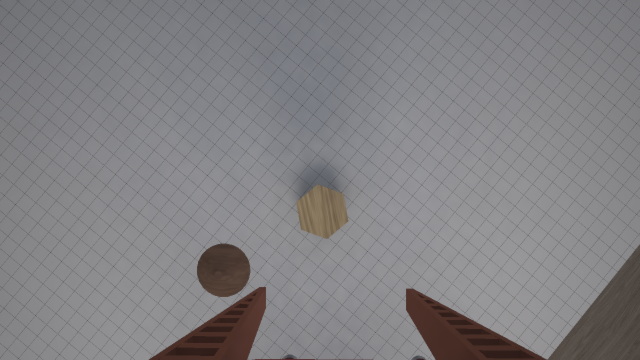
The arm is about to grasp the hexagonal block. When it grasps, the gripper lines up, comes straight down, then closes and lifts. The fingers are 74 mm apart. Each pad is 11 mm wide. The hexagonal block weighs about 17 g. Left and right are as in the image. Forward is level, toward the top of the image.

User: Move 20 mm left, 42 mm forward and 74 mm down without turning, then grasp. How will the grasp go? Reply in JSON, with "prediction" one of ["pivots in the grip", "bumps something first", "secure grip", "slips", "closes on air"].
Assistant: {"prediction": "secure grip"}

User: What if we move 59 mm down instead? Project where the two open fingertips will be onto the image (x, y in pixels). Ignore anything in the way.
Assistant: (281, 264) and (380, 265)

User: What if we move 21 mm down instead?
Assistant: (272, 283) and (394, 284)
